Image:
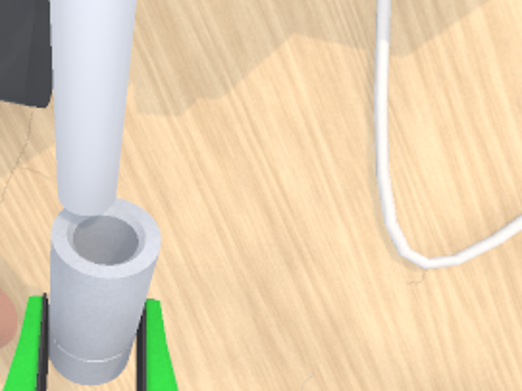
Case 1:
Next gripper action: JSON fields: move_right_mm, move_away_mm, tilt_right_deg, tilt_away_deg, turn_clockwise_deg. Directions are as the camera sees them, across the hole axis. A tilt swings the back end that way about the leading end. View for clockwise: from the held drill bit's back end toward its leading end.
{"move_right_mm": 4.6, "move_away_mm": -6.5, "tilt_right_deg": 2, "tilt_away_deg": 6, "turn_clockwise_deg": 0}
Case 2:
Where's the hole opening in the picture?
(106, 234)
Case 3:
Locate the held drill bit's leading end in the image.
(86, 196)
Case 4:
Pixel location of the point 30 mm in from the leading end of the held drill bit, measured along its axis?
(91, 53)
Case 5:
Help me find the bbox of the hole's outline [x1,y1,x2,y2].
[73, 211, 139, 260]
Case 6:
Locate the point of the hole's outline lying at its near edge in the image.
(103, 260)
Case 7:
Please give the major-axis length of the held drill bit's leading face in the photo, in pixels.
46 px
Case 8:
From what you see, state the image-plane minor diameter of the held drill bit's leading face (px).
36 px
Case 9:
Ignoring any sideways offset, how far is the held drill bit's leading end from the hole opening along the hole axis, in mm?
3.0 mm
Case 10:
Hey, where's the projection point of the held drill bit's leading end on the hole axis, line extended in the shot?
(108, 223)
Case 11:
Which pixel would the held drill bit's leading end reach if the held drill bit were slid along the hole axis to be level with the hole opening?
(85, 208)
